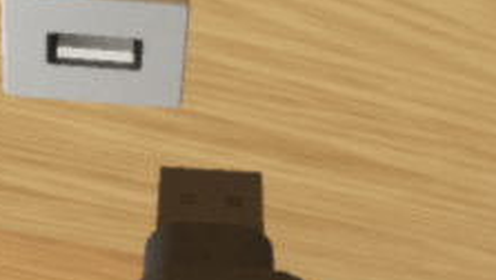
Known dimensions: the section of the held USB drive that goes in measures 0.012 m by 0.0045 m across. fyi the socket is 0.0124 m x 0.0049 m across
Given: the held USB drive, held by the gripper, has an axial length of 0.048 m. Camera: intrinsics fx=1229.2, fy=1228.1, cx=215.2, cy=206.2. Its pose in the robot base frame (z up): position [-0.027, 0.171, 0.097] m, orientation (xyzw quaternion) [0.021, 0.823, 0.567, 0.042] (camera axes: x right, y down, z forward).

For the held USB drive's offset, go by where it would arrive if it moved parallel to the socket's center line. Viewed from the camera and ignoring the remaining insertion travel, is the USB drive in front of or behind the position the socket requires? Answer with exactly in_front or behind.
behind
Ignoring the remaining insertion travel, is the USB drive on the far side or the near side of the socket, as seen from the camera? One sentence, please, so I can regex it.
It is on the far side.
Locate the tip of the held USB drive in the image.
(209, 181)
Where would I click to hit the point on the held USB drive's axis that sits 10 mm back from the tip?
(209, 241)
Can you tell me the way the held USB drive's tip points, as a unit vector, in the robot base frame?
[0.07, 0.45, -0.89]
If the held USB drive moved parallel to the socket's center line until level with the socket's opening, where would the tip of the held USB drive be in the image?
(210, 86)
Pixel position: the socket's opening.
(94, 51)
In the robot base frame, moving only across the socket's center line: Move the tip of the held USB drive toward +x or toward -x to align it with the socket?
+x
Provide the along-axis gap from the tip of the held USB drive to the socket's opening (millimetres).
21
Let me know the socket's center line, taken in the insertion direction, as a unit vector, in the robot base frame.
[0.08, 0.51, -0.85]
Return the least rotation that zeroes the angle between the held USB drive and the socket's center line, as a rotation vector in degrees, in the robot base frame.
[4, -1, 0]
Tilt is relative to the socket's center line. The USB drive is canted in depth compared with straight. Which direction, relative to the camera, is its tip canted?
Toward the camera
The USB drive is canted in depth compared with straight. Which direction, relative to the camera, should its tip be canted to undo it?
Away from the camera
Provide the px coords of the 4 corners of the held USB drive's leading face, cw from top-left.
(159, 164), (262, 170), (259, 199), (157, 193)
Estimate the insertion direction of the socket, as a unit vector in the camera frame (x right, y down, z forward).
[0.00, -0.62, 0.79]
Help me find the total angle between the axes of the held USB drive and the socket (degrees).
4
